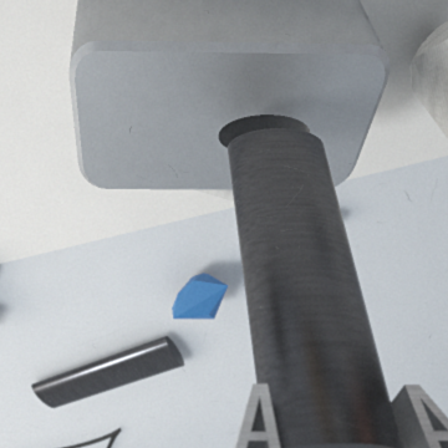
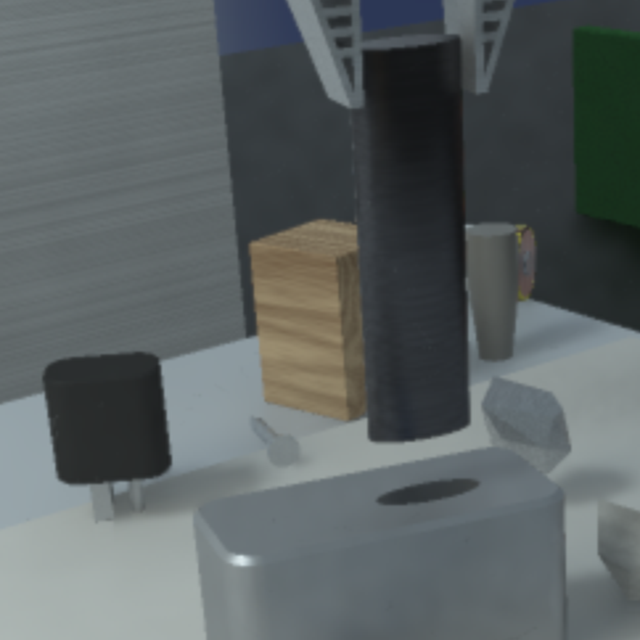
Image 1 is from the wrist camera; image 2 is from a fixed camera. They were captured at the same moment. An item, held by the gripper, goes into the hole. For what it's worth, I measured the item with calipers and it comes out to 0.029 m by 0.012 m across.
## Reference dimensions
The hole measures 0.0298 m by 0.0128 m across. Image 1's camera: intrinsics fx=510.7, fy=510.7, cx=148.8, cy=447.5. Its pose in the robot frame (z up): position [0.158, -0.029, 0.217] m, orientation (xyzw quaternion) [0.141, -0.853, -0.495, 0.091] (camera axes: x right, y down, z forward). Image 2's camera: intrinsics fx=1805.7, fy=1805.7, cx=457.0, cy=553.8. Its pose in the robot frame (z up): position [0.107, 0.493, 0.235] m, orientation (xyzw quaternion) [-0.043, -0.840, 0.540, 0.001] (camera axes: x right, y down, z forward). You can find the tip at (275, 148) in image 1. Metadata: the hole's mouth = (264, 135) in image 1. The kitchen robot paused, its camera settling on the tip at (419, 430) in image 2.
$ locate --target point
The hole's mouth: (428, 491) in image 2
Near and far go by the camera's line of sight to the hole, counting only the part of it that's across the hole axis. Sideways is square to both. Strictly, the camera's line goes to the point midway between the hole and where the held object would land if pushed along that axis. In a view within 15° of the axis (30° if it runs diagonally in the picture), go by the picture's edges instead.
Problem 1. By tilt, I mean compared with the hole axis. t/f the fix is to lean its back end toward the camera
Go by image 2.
false
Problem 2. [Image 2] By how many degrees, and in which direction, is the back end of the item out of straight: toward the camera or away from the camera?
3°, toward the camera
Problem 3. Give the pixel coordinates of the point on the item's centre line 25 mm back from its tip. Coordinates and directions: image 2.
(416, 342)
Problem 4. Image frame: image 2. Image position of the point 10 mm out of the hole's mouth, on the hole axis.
(426, 457)
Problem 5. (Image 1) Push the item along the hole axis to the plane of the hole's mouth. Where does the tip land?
(268, 119)
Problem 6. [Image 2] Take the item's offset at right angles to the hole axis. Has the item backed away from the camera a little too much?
Yes
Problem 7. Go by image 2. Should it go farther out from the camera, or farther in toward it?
Farther in toward the camera, 4.8 mm.
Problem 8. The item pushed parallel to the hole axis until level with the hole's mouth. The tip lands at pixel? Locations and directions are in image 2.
(423, 485)
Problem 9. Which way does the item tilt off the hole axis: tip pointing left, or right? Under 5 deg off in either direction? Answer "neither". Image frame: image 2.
neither
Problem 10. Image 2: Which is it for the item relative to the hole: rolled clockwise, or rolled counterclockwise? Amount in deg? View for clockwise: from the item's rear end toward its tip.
0 deg
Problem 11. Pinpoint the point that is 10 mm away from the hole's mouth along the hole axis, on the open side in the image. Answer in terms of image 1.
(268, 153)
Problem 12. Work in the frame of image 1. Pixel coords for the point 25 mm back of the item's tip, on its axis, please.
(286, 205)
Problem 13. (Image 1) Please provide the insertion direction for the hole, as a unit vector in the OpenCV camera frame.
[-0.02, -0.87, 0.49]
